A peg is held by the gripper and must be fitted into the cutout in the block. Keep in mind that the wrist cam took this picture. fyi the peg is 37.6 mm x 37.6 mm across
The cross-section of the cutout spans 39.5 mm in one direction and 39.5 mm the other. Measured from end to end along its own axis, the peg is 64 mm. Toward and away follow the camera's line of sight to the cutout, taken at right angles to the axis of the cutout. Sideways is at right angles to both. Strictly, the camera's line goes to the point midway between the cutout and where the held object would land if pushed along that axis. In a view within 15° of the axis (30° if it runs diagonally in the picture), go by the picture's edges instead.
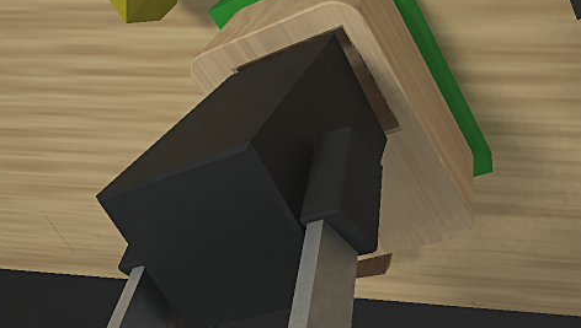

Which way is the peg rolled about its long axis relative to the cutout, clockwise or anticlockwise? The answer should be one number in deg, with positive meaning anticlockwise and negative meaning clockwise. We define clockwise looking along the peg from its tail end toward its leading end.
-0.5
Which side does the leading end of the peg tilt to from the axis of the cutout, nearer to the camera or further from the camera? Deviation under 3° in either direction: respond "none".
Further
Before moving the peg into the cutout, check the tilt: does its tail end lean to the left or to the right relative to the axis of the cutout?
Left
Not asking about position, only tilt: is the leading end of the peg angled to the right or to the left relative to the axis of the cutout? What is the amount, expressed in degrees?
4.8° right
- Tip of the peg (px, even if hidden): (309, 105)
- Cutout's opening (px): (318, 99)
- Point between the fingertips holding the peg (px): (264, 177)
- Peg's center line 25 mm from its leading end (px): (282, 147)
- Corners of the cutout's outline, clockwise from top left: (235, 70), (341, 28), (399, 128), (298, 160)
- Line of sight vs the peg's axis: 31.9°
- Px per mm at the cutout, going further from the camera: 2.5
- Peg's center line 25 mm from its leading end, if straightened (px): (285, 159)
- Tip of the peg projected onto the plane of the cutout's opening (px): (312, 98)
